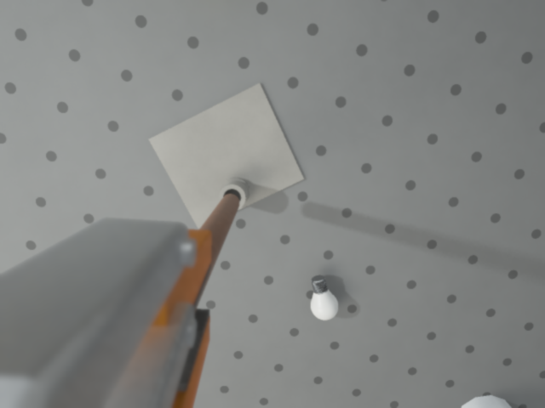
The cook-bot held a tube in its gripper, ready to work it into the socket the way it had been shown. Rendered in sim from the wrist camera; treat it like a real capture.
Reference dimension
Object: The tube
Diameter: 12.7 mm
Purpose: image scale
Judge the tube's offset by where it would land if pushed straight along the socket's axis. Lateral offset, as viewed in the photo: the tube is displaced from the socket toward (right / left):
Right
